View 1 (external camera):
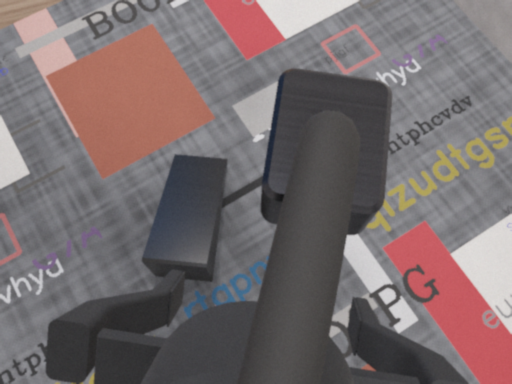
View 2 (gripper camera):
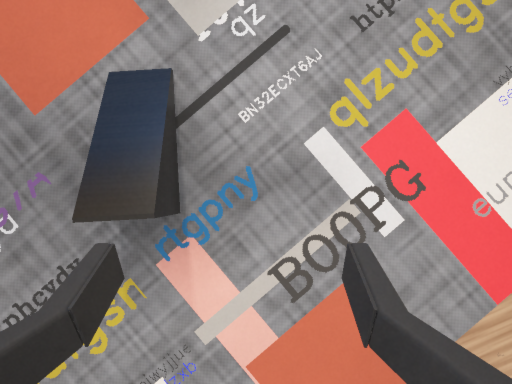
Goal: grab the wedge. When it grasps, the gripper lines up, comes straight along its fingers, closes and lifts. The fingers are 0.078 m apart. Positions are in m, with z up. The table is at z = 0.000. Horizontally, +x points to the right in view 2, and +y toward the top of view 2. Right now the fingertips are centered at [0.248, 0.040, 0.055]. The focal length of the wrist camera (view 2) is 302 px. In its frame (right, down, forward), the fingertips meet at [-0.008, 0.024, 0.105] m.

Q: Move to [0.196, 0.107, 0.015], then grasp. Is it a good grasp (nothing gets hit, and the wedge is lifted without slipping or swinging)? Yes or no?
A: Yes

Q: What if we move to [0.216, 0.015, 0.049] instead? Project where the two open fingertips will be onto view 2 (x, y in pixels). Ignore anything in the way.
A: [40, 326] and [252, 326]
